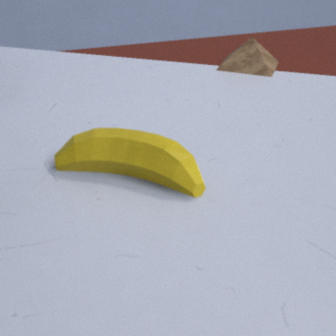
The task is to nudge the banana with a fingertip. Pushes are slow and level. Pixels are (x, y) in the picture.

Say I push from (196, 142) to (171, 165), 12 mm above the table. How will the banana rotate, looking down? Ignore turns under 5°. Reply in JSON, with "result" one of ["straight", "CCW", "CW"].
{"result": "CW"}
